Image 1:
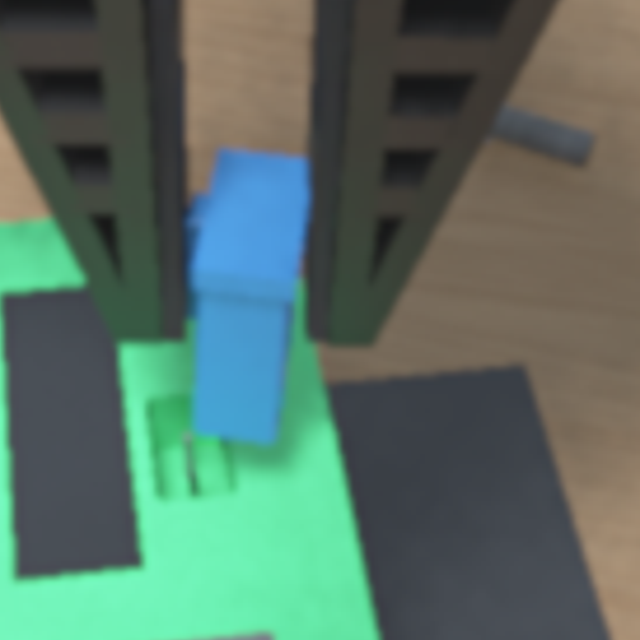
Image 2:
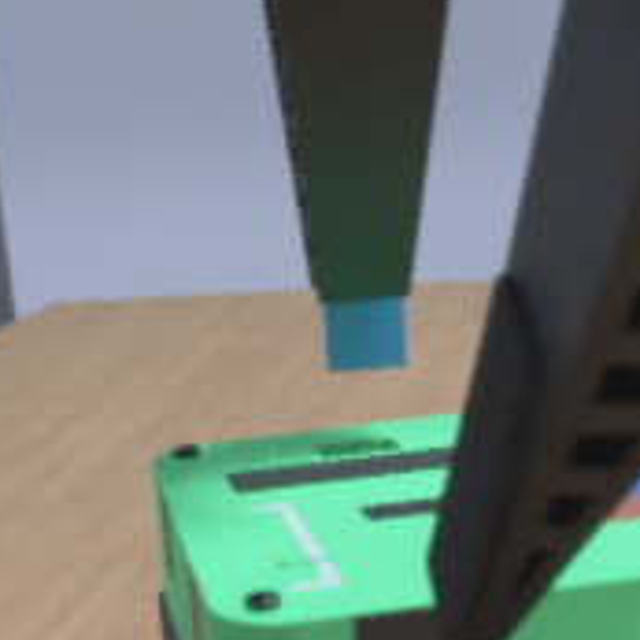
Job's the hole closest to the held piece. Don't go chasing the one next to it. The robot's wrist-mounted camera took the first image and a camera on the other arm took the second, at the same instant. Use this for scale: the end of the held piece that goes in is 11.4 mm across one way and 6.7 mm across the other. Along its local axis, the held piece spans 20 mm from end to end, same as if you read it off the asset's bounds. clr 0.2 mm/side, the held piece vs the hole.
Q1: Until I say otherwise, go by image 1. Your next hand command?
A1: Tilt the held piece's upper end 2° left, pivoting on its tip. Roll it 15° counterclockwise, as seen from its upper end. Move the held piece 4.5 mm left and 2.3 mm farther from the camera. Then guide it straight in.

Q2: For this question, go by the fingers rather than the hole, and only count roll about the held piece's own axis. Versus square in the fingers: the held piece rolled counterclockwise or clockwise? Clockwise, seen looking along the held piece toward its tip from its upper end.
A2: clockwise
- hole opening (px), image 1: (190, 445)
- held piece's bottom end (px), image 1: (243, 387)
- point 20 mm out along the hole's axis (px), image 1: (185, 288)
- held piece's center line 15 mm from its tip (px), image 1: (252, 258)
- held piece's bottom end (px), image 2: (367, 366)
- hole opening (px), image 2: (357, 447)
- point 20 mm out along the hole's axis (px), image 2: (353, 306)
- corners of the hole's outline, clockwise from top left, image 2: (312, 446), (390, 436), (403, 448), (323, 458)
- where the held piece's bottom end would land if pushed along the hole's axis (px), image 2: (369, 438)
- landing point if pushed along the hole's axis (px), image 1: (242, 465)

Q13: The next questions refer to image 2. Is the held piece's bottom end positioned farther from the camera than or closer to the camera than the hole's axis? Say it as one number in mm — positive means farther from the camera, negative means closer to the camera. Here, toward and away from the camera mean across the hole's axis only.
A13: 4.8

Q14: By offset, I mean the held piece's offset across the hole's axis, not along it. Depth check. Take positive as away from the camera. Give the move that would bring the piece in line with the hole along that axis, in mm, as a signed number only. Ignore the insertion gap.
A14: -4.8
